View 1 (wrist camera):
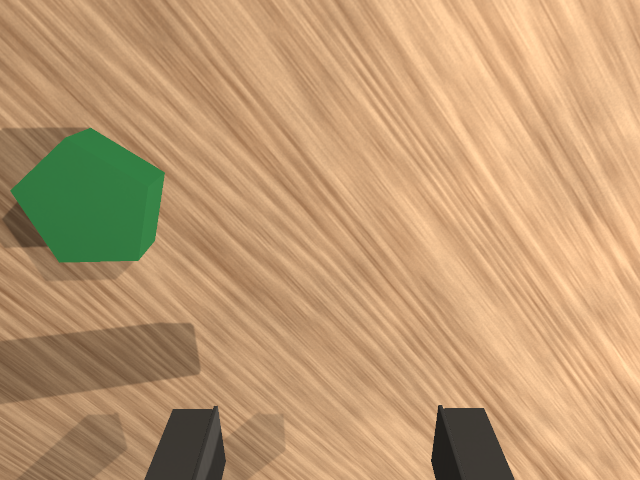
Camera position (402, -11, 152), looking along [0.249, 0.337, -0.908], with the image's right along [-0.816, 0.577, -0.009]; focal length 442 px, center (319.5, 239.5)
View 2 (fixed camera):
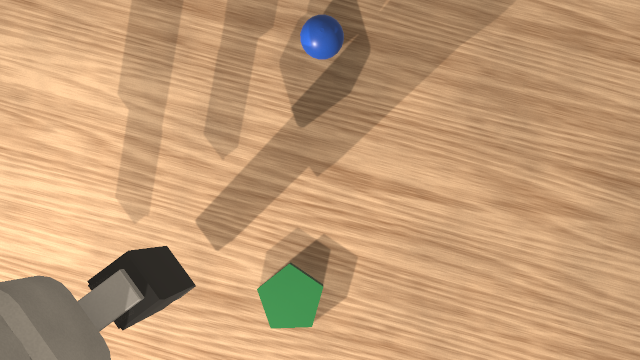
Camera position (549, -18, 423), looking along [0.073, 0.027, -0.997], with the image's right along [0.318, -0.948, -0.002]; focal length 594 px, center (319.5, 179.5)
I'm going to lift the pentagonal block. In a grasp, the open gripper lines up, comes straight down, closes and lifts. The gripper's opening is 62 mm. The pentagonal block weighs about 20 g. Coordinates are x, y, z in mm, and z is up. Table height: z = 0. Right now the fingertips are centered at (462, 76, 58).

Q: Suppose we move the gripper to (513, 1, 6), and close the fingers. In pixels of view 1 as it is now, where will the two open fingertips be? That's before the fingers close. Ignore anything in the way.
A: (17, 255) and (182, 254)

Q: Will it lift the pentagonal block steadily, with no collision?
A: Yes.

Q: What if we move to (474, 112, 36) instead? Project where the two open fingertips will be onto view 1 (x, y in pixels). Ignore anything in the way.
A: (272, 454) and (439, 454)

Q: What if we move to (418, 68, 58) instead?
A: (327, 347) and (565, 346)

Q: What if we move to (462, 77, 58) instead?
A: (224, 435) and (435, 435)

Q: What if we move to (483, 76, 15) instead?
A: (203, 367) and (361, 366)

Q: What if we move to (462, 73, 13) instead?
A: (241, 333) and (403, 332)

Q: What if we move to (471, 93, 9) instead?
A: (257, 369) and (408, 368)
